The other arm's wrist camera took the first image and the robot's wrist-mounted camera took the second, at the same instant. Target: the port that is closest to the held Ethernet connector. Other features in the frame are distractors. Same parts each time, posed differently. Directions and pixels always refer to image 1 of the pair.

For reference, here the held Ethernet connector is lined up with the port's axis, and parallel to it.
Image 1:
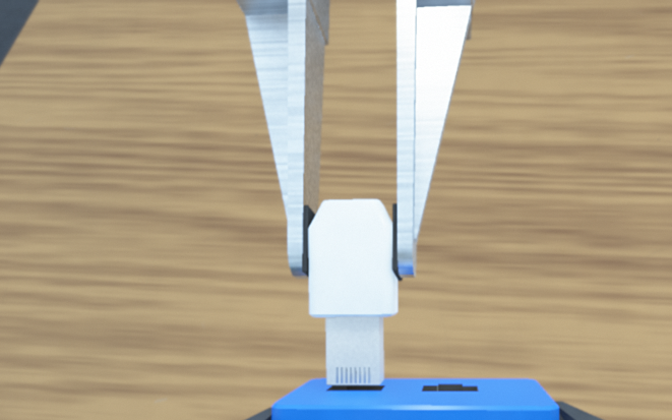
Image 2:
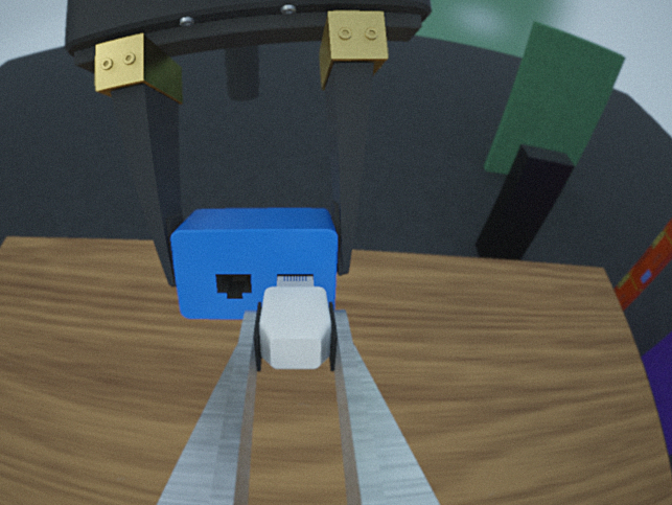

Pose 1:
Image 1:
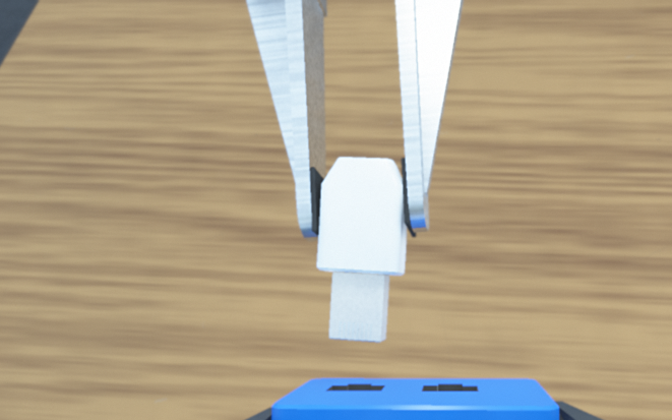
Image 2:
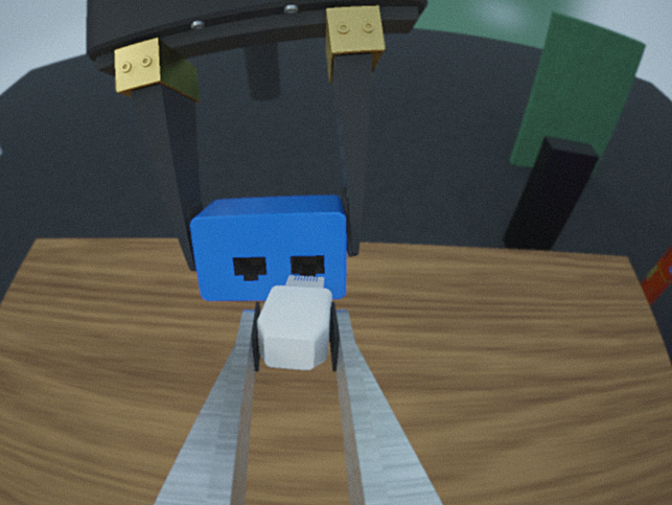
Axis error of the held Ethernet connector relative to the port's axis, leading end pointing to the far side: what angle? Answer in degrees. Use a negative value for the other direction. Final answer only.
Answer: 1
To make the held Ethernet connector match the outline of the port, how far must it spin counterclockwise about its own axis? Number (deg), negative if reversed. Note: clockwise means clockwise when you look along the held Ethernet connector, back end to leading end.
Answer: 3
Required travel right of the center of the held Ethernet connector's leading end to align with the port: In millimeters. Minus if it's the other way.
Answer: -0.5
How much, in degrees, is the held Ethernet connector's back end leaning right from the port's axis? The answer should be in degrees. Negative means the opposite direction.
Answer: 4
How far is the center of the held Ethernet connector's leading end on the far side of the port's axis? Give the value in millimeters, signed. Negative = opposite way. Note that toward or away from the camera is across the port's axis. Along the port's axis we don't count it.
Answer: 2.9
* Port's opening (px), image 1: (356, 388)

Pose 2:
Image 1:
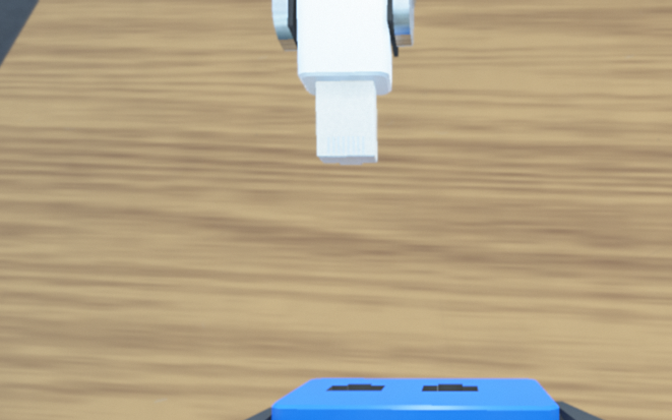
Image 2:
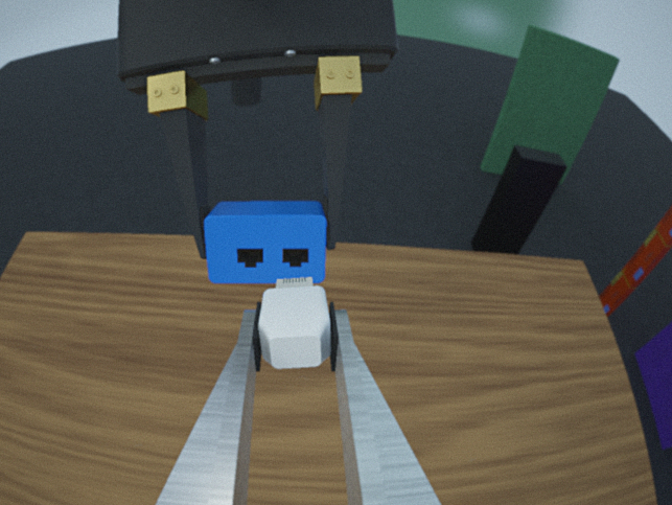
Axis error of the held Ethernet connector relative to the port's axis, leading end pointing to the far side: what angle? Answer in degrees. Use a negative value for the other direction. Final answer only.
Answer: 1
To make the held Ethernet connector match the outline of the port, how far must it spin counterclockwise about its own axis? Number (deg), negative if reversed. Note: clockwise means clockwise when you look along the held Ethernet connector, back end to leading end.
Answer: -4
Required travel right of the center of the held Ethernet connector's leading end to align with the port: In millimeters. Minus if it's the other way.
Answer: 1.1
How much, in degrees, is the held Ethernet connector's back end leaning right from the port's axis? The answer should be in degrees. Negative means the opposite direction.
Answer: 0
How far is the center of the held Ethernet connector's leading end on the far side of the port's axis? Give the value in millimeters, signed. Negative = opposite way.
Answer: -6.8
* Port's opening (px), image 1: (356, 388)
